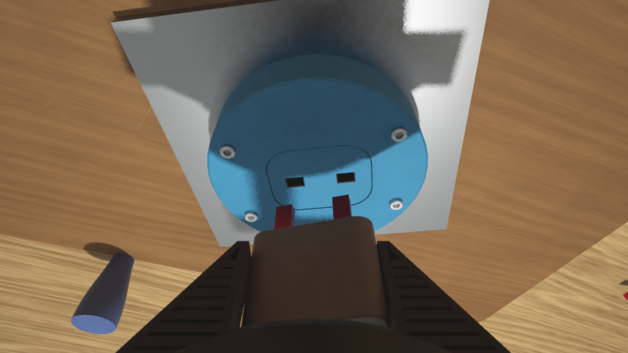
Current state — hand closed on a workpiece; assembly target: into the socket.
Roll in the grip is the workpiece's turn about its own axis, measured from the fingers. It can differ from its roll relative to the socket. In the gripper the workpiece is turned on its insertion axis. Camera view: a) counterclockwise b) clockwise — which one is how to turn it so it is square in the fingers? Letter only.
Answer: b

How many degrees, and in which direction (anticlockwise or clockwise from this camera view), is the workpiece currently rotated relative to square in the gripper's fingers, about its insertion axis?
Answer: 14°, anticlockwise

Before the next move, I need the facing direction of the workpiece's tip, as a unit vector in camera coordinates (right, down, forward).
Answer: [0.00, -0.67, 0.74]

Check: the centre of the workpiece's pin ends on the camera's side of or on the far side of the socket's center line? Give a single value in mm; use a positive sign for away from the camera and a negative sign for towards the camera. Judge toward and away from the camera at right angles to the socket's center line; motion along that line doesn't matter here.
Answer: -5.1

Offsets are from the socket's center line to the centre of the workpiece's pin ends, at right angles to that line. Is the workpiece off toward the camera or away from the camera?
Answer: toward the camera

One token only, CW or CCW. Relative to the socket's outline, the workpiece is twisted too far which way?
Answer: CCW

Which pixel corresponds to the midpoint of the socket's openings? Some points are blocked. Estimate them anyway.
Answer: (320,180)

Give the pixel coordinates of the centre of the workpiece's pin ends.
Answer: (313,203)

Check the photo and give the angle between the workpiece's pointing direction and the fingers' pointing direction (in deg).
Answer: 9°

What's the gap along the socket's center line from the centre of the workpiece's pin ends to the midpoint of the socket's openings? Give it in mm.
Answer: 18.4 mm

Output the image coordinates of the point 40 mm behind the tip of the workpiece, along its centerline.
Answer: (313,299)

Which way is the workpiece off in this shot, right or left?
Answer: It's off to the left.

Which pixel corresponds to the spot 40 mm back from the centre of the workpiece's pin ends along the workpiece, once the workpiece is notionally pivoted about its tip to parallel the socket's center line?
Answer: (313,299)

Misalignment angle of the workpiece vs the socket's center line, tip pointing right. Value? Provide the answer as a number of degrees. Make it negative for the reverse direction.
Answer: 0

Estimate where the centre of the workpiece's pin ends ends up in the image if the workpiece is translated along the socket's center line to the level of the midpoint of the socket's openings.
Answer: (313,171)

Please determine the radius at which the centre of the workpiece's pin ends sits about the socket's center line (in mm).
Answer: 5.9 mm
